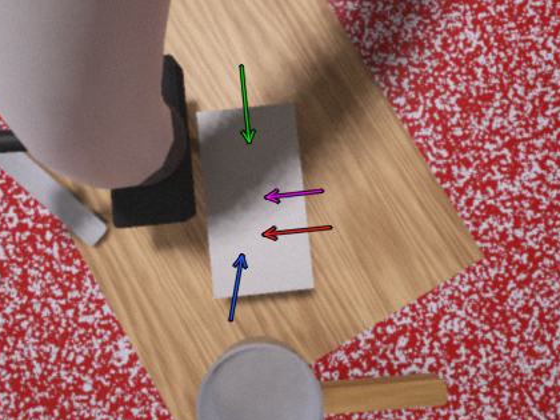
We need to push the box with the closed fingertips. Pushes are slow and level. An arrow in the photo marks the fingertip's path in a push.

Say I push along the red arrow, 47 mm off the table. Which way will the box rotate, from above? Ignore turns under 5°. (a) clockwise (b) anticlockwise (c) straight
a

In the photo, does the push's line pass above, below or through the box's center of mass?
Below it

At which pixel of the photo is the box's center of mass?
(255, 197)

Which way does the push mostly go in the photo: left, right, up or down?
left
